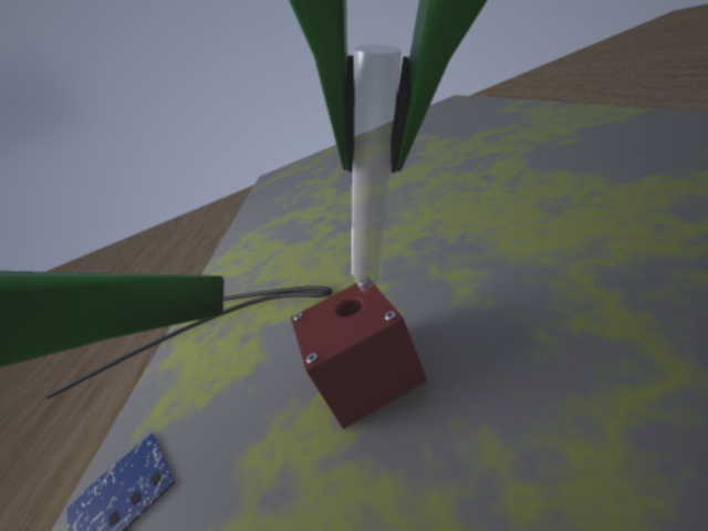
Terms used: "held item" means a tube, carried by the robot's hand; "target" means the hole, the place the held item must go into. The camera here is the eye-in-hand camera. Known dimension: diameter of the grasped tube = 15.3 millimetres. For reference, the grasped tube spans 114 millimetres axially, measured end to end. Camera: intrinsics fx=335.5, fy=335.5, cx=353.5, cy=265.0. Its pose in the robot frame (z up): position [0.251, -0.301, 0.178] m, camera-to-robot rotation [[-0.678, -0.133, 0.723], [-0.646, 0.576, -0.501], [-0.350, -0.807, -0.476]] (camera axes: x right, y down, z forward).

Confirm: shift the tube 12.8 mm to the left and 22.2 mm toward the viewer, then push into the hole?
No. That move goes the wrong way. Swing the tube's upper end 17 degrees to the left and 17 degrees away from the viewer, pivoting on its tip. Shift the tube 12.8 mm to the left and 22.2 mm away from the viewer. Then push it straight in.
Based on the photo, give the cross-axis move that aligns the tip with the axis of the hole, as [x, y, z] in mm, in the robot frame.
[25.6, -1.1, 0.0]
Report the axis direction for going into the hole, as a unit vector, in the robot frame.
[0.00, 0.00, -1.00]
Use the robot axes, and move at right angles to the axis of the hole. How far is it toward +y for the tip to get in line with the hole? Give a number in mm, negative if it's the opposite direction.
-1.1
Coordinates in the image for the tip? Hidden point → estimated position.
[365, 290]
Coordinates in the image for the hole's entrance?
[348, 306]
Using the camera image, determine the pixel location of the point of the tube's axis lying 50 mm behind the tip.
[369, 214]
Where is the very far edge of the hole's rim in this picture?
[346, 299]
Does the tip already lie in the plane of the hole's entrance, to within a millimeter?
no
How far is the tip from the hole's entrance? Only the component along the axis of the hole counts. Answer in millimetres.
20.8 mm
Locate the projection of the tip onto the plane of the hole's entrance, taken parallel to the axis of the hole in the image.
[376, 317]
